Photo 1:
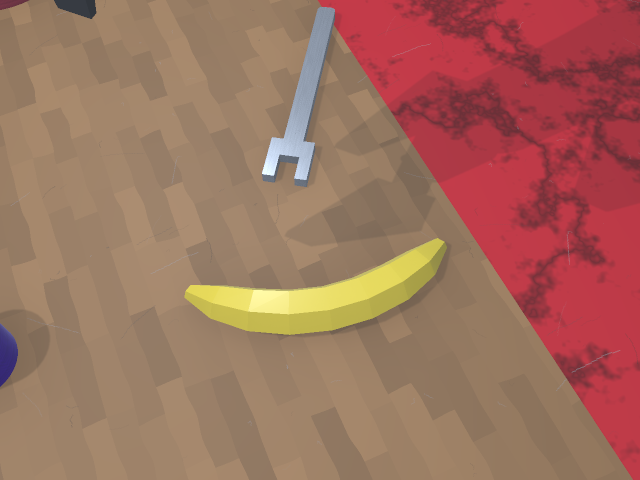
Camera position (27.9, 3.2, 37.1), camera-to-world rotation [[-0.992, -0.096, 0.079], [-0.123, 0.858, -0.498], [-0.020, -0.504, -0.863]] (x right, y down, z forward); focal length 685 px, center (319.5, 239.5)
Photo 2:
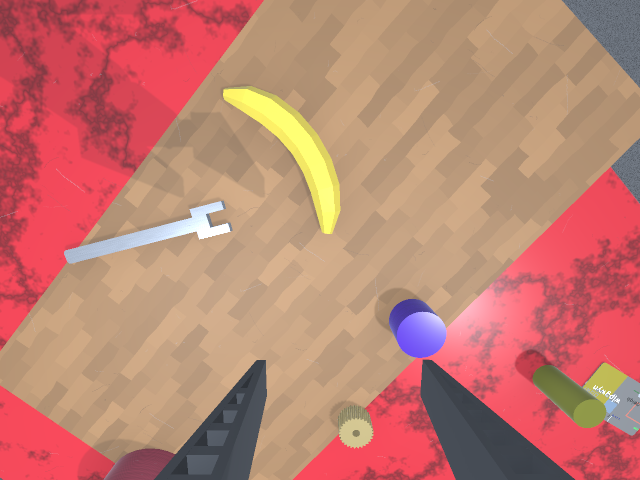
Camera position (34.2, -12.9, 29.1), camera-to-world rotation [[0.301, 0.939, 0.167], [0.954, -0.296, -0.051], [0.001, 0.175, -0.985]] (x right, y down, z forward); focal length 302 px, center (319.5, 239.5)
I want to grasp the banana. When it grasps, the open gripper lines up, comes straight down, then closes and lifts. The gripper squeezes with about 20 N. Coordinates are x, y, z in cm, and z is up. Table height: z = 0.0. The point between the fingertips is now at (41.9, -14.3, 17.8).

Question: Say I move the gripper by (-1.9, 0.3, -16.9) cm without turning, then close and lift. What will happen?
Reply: The fingers miss it, and close on air.
